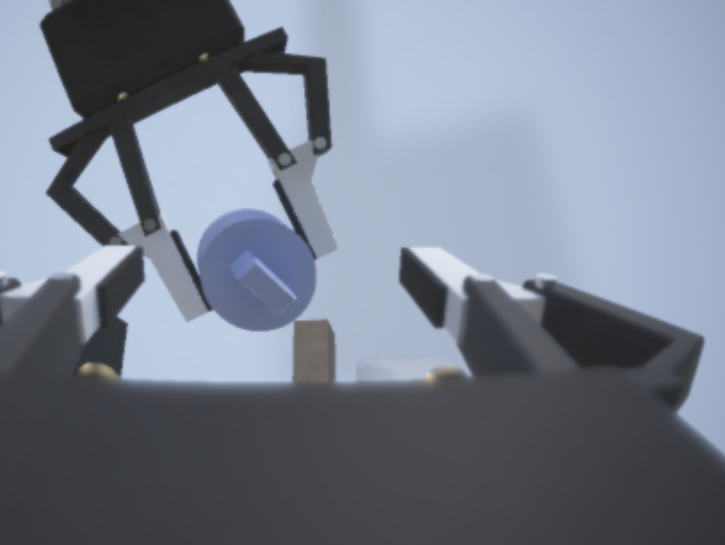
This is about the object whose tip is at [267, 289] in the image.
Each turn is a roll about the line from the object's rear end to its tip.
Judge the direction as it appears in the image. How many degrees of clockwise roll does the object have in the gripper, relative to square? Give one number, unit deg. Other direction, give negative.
-20

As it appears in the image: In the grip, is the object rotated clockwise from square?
No
